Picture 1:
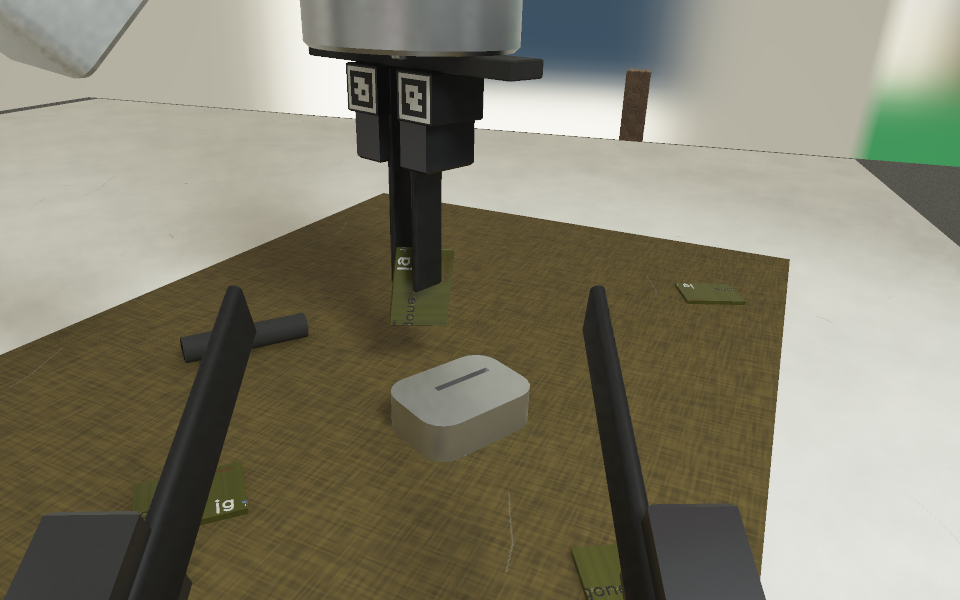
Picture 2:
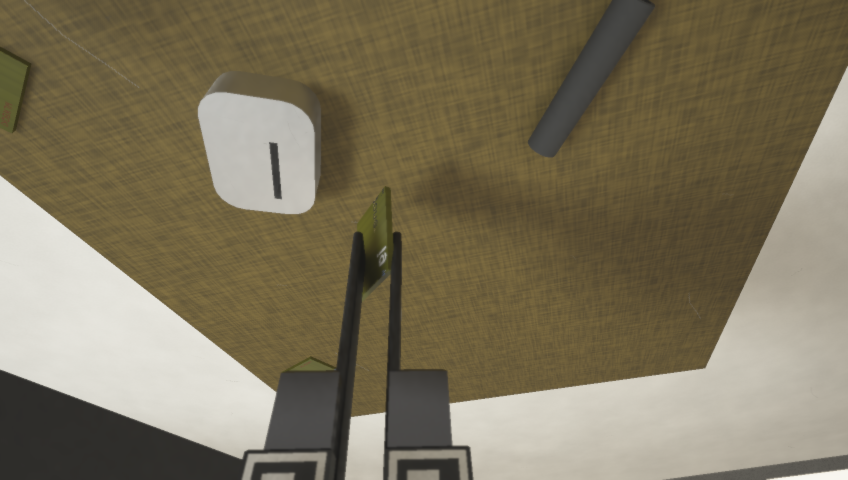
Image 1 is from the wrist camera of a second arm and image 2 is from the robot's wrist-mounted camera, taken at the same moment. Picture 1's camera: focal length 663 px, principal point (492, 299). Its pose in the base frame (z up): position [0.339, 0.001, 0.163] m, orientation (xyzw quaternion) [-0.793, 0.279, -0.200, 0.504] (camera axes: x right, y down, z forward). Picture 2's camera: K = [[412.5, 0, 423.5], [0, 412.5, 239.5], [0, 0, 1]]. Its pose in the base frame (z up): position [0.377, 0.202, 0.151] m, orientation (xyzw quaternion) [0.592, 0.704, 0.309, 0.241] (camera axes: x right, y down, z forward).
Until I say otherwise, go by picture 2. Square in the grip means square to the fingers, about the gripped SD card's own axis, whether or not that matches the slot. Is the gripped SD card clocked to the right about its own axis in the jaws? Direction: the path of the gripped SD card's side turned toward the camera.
Yes
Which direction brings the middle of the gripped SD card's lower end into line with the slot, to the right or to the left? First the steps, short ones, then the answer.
Leading end at (372, 206), slot at (275, 172)
Gap along the axis ≈ 7.6 mm
Pushed straight in, it lands at (374, 192)
Its miss has a component of 100.2 px to the right
Scale that way ≈ 2.87 px/mm
Offset = 100.2 / 2.87 = 34.9 mm
So: Left
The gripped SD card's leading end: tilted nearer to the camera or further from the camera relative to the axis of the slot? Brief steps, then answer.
Leading end at (372, 206)
30 mm back along its center line: (374, 281)
If it were straight, that would be at (367, 271)
The difference has a component of 10.6 px further from the camera
At about 2.08 px/mm, that's 10.6 / 2.08 = 5.1 mm
Its tail end leans asin(5.1 / 30) = 10° that way, so its leading end points nearer to the camera
So: Nearer
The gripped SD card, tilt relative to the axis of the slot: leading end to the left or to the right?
Left
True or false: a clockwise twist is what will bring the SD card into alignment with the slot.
False
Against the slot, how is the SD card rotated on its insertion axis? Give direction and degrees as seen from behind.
Clockwise 19°
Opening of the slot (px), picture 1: (462, 378)
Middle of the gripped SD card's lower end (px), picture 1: (418, 324)
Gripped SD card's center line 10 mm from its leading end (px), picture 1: (420, 301)
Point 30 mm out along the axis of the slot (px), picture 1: (464, 306)
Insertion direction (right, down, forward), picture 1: [-0.04, 0.91, 0.41]
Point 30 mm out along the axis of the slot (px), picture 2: (253, 233)
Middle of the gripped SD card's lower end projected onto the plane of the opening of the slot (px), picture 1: (418, 341)
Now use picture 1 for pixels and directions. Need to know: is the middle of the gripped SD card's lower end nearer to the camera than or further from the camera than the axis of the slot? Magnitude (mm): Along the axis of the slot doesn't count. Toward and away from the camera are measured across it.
30.2 mm further
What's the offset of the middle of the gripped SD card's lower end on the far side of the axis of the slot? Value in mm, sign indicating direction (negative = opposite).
30.2
